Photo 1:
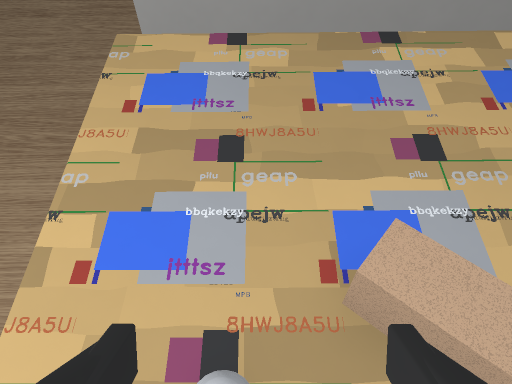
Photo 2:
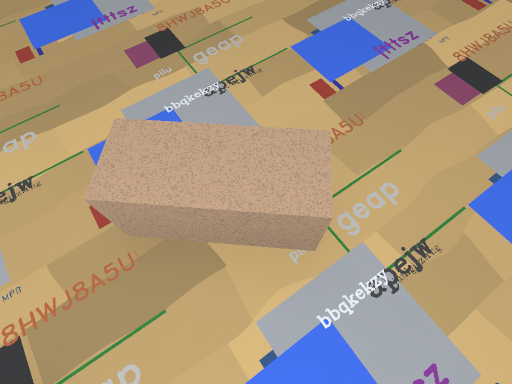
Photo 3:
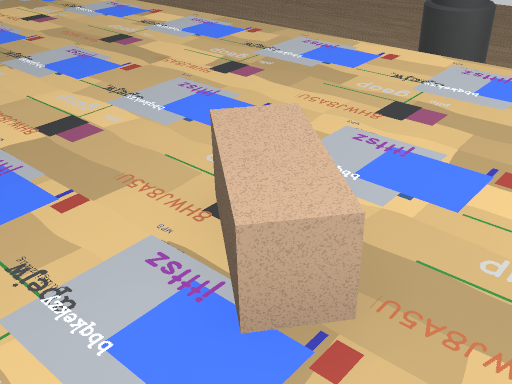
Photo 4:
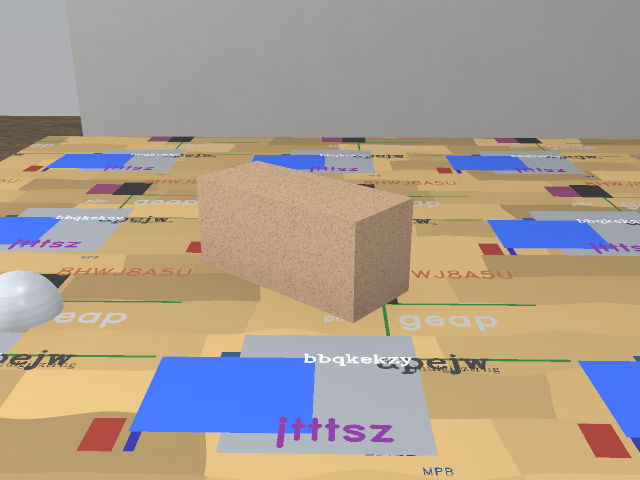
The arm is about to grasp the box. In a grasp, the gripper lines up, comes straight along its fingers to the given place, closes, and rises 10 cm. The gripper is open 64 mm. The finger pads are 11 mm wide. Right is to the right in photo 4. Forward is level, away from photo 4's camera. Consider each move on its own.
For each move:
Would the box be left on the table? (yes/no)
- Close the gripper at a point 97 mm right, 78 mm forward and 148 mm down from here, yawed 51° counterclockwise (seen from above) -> no
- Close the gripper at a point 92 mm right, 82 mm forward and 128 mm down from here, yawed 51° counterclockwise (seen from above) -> no
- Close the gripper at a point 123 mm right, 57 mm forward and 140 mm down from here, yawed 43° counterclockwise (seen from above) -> no
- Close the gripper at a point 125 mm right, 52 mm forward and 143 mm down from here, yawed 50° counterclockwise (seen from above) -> no
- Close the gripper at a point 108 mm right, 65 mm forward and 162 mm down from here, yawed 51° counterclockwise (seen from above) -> no
